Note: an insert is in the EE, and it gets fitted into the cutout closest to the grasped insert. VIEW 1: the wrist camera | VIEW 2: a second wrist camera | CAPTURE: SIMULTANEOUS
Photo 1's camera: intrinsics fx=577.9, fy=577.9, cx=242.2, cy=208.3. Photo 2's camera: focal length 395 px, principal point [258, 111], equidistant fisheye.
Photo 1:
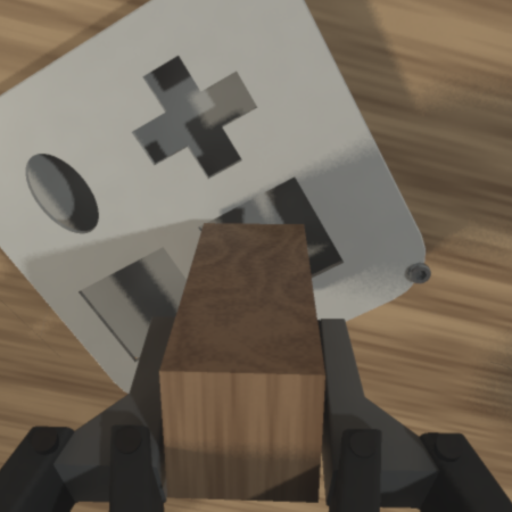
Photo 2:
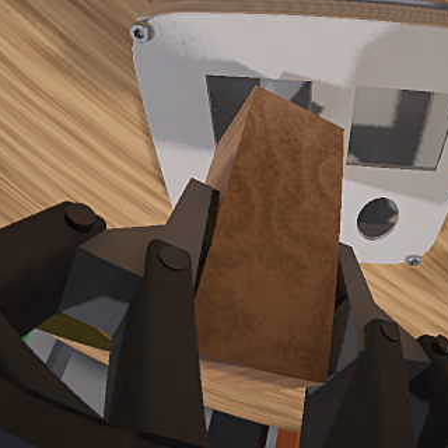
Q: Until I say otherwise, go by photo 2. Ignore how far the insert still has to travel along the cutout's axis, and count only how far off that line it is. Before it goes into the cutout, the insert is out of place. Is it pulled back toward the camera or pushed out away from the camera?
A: Pulled back
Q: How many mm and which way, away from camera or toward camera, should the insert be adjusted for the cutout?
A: 2 mm away from the camera.
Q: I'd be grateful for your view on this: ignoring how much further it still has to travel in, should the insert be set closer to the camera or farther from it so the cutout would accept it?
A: farther
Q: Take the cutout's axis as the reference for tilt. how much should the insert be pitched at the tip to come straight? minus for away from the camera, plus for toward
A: -5°
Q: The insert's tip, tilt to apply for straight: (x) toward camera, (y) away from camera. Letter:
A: y
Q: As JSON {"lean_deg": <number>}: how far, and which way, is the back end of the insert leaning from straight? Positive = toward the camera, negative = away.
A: {"lean_deg": -5}
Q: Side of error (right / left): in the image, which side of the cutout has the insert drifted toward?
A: Right
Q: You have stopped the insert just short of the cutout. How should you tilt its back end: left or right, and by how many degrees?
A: Left, 2°
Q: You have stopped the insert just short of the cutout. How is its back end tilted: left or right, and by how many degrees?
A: Right, 2°
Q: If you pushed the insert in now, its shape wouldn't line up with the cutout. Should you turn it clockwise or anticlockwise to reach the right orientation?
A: Turn it anticlockwise.
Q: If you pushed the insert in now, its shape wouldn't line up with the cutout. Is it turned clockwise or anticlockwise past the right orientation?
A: It's turned clockwise past it.
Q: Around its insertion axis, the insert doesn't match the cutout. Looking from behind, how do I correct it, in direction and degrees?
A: Counter-clockwise by 29°
